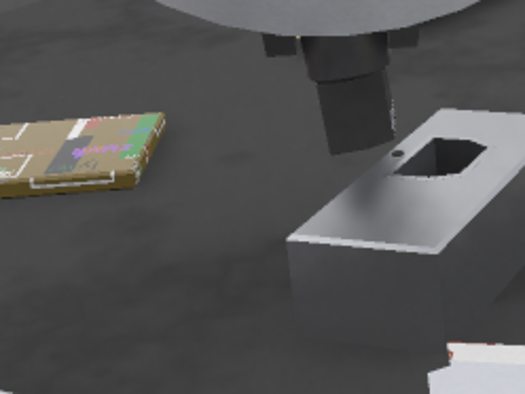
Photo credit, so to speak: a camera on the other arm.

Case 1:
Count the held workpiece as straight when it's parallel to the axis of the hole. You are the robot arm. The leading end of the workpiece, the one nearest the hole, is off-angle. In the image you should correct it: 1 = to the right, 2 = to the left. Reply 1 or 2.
2
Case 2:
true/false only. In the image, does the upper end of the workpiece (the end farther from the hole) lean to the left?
true
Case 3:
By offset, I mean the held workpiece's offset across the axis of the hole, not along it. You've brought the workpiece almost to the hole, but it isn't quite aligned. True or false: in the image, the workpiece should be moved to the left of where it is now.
False
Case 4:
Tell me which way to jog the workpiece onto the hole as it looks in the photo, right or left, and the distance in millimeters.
Right, 12.8 millimeters
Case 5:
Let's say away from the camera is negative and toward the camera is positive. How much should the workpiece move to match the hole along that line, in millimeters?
+7.5 mm
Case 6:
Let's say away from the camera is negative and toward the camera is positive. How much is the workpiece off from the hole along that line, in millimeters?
-7.5 mm
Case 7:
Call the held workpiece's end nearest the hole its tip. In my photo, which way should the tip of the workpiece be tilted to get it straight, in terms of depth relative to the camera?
Away from the camera
